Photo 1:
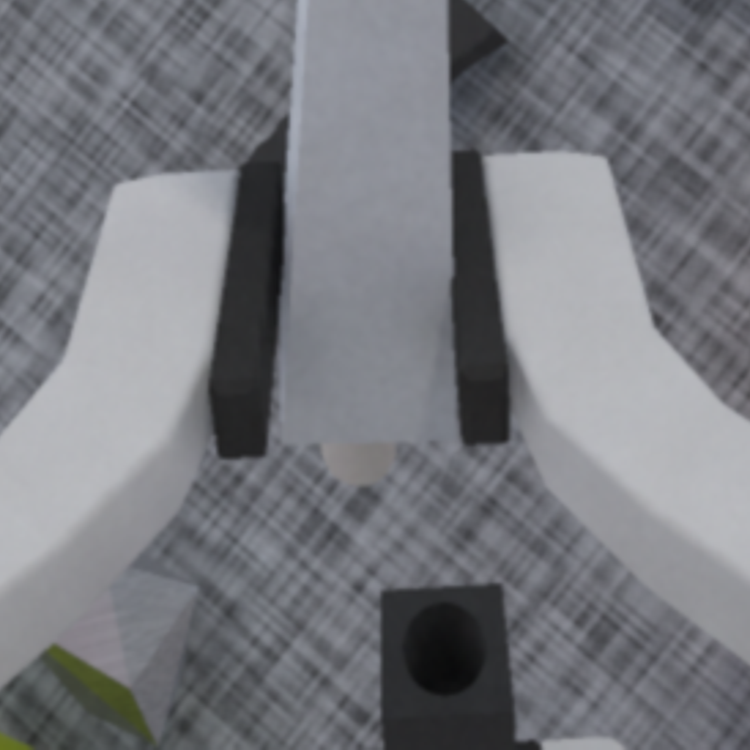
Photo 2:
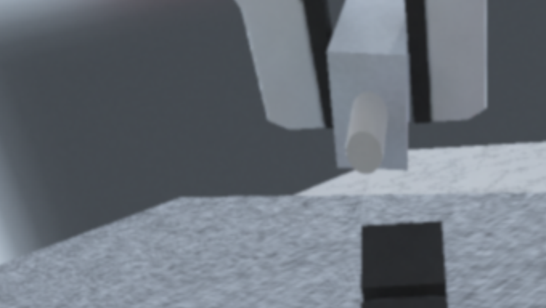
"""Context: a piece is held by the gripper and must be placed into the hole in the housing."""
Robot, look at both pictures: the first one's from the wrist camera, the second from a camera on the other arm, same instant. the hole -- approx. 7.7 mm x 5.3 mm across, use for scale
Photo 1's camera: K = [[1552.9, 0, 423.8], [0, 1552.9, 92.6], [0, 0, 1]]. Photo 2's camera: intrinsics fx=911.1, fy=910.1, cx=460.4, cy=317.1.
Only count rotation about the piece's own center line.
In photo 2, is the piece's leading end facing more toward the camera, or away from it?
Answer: toward
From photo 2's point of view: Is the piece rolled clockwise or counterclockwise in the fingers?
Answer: clockwise
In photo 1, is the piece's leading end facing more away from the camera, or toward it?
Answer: away
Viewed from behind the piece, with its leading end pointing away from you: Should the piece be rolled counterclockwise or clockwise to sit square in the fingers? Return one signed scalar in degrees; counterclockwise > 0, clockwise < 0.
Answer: -3
